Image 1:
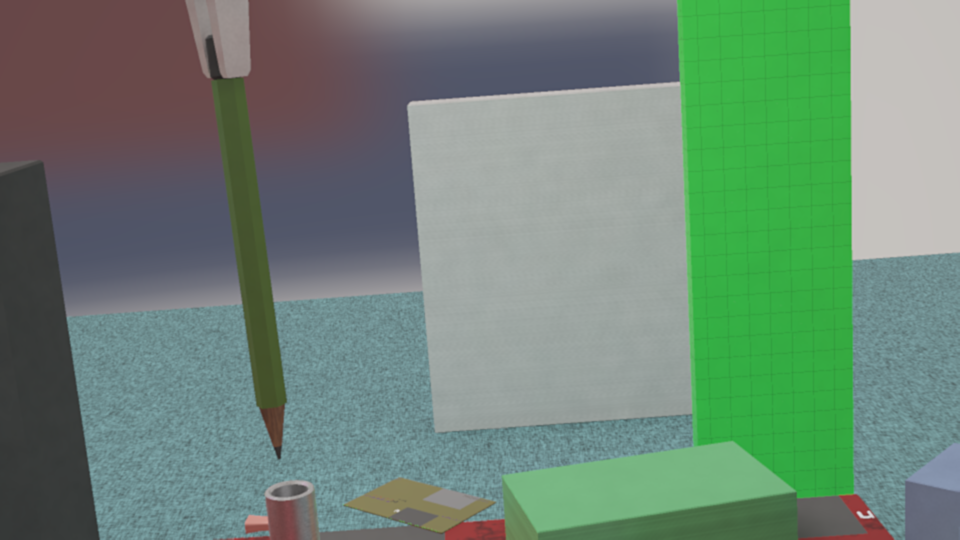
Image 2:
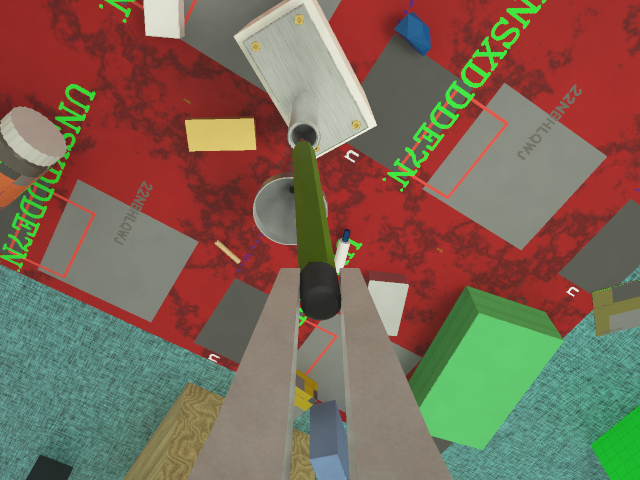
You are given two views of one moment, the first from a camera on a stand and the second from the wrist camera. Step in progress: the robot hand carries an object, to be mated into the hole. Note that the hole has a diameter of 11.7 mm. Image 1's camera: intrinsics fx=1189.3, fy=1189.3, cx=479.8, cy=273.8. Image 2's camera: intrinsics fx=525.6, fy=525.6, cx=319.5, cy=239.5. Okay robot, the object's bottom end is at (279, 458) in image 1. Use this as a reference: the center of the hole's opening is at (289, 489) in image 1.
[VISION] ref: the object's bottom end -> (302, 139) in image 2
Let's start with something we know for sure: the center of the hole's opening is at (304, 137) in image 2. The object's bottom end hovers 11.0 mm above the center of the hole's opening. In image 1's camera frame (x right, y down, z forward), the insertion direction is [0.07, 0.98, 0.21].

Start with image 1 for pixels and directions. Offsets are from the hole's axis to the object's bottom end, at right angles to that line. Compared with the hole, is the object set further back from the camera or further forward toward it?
Further forward
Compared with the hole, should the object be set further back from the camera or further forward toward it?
Further back
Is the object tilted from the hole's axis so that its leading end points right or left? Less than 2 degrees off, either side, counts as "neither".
neither
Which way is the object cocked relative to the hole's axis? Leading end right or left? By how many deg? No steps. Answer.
1.2 degrees right
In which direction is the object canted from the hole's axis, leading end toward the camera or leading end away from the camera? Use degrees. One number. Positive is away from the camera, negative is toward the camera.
-3.2
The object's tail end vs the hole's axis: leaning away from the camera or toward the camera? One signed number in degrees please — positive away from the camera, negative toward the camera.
3.2
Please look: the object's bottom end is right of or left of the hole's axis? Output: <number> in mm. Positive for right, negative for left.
-2.1
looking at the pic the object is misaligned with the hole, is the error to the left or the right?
to the left
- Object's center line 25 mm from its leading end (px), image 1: (268, 381)
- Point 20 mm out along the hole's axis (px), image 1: (282, 429)
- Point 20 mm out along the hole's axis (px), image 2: (303, 150)
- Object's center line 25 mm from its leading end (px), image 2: (304, 157)
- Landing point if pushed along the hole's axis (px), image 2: (302, 132)
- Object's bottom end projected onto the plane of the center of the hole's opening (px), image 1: (283, 491)
